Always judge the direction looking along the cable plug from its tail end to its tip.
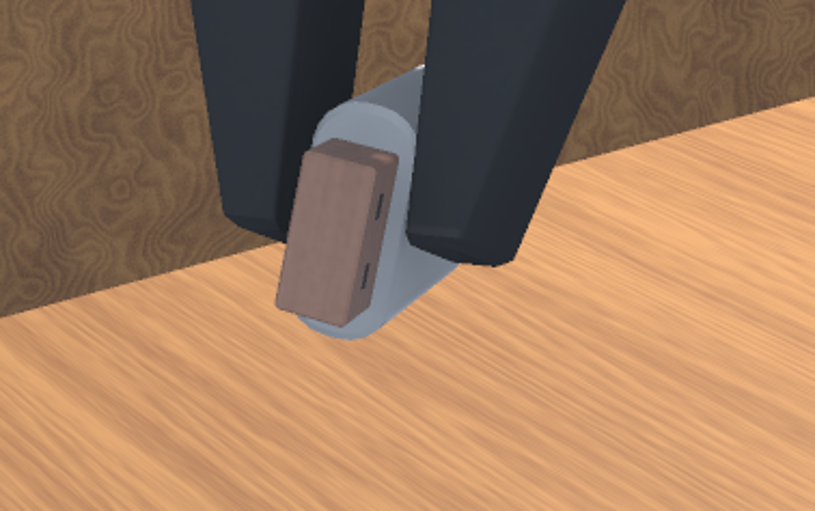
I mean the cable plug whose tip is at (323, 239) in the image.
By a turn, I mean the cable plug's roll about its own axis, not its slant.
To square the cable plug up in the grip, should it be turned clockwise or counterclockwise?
Clockwise

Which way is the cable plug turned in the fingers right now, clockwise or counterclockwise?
Counterclockwise
